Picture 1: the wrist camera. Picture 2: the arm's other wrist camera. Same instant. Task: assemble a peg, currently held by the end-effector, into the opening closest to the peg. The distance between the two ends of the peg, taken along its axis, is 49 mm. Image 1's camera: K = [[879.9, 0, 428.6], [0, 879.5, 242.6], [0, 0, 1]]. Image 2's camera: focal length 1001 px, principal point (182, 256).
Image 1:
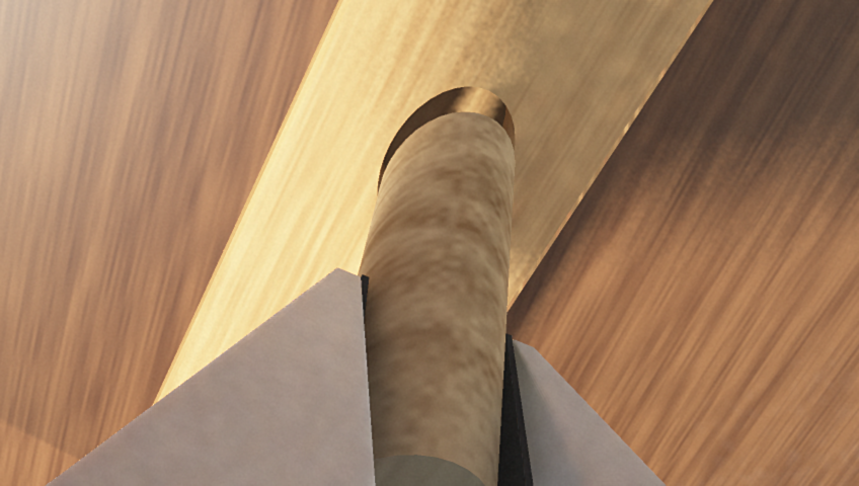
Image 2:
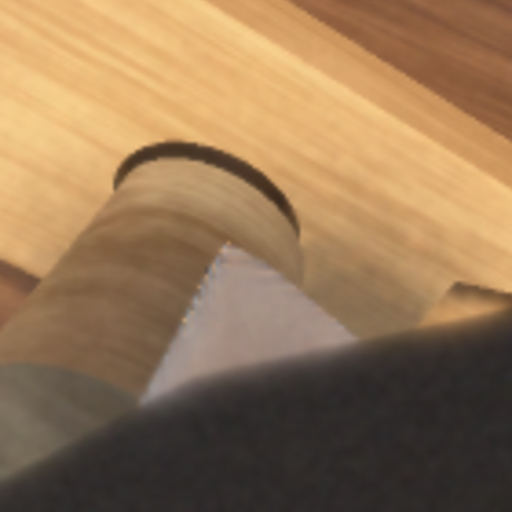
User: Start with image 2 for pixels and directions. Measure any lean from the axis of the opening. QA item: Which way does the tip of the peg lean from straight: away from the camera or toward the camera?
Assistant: The tip leans 8° away from the camera.

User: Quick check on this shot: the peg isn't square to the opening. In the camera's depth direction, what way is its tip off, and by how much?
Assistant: Away from the camera, 8°

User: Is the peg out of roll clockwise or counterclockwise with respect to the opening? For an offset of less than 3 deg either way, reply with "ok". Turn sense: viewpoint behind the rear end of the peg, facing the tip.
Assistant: ok

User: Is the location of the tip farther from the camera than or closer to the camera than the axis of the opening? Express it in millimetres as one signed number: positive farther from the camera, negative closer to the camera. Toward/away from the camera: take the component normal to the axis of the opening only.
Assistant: -0.1

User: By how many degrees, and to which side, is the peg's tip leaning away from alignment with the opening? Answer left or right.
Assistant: 10 degrees, right

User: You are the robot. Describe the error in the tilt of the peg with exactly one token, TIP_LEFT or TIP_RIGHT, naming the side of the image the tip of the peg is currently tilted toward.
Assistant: TIP_RIGHT
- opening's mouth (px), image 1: (445, 169)
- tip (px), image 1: (444, 186)
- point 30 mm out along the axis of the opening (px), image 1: (450, 290)
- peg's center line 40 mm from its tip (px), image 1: (403, 448)
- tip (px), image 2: (211, 236)
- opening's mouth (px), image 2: (207, 214)
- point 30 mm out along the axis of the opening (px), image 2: (215, 360)
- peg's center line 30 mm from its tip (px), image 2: (154, 358)
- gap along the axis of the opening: 5.8 mm
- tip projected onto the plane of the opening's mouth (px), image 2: (209, 213)
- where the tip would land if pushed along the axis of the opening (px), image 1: (444, 168)

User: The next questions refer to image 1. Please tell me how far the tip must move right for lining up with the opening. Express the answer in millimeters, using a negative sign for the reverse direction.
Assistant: 0.1
